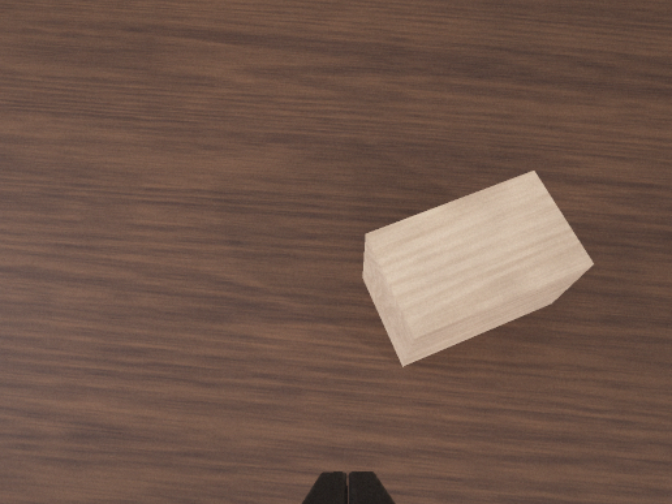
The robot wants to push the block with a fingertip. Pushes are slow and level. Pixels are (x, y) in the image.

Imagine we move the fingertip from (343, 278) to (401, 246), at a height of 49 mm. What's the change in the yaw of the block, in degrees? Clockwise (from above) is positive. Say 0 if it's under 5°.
9
